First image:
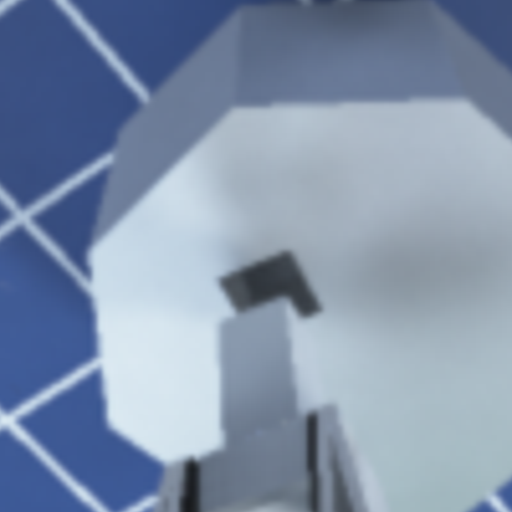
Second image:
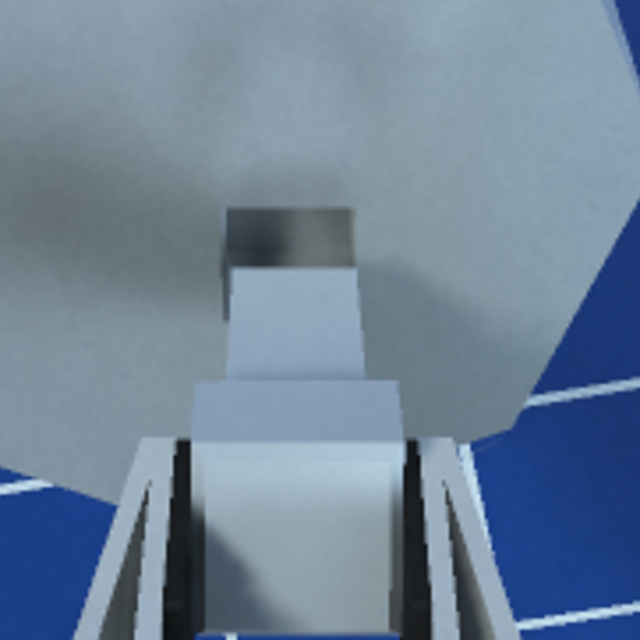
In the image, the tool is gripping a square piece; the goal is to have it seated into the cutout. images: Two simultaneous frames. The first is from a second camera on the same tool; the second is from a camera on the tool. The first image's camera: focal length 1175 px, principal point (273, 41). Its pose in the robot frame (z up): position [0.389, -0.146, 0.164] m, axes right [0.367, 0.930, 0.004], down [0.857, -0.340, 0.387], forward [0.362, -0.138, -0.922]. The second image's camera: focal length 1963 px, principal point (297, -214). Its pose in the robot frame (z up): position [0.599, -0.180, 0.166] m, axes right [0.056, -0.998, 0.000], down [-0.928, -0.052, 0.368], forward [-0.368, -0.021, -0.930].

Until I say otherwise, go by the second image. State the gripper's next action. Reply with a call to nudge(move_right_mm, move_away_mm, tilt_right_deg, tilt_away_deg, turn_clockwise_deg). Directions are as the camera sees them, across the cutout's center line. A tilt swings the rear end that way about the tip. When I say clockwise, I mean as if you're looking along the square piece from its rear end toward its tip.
nudge(-0.5, 0.1, 0, 10, 0)
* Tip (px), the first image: (267, 332)
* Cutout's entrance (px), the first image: (270, 295)
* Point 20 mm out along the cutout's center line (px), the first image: (270, 379)
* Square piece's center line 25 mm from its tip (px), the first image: (279, 474)
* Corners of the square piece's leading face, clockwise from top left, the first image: (217, 322), (285, 295), (315, 343), (249, 368)
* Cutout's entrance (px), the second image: (288, 265)
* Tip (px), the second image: (294, 326)
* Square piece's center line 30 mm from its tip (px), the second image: (297, 514)
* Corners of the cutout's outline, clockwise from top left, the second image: (220, 208), (356, 208), (354, 321), (222, 321)
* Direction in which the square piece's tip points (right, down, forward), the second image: [-0.01, -0.20, 0.98]
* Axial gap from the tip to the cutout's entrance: 9.1 mm
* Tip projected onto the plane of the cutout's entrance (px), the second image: (294, 265)
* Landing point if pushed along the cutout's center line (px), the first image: (267, 296)
